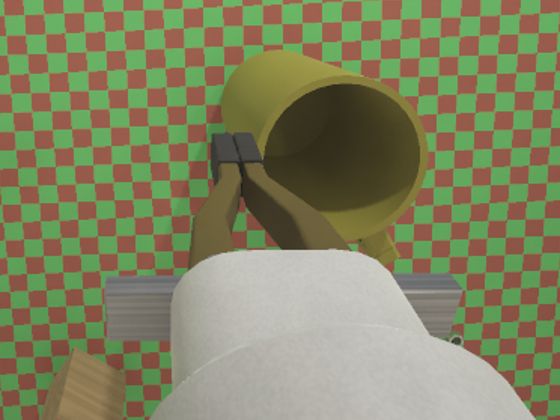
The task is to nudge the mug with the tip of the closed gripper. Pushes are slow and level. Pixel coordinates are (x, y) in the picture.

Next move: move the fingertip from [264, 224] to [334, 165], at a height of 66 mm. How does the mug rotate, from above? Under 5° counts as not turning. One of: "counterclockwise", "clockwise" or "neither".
counterclockwise
